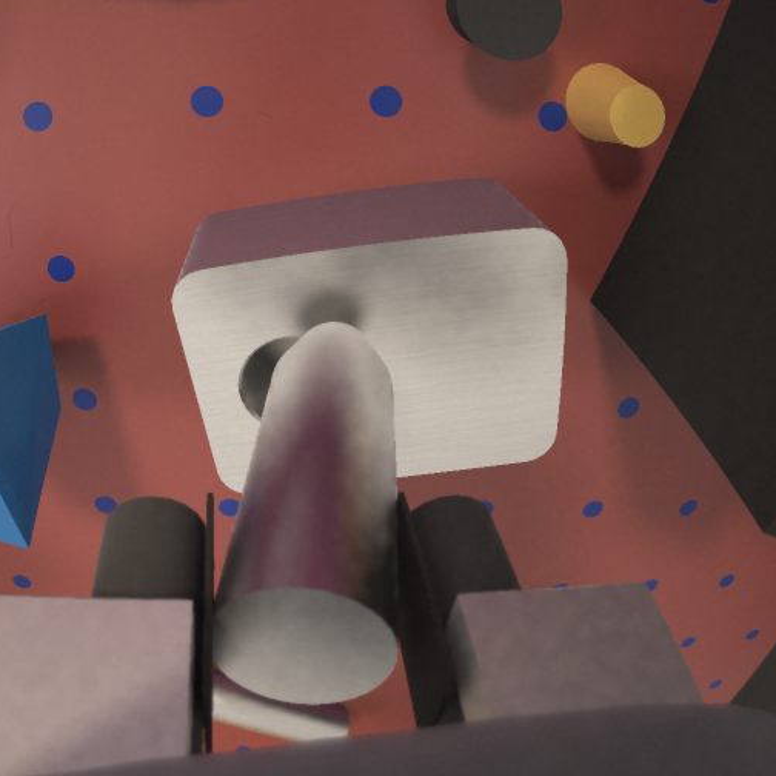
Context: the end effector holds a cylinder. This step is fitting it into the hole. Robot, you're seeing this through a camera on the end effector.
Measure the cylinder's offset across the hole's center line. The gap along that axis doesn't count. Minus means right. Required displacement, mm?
7.9 mm

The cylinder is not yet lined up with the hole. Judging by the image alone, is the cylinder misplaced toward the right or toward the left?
Toward the right

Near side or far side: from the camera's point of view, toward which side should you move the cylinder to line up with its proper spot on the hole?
Far side

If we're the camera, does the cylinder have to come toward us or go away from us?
away from us

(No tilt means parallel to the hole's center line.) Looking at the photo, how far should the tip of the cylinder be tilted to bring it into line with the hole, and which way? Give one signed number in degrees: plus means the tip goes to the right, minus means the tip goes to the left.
-6°

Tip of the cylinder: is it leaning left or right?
Right.

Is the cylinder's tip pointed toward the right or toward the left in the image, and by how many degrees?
Toward the right, 6°
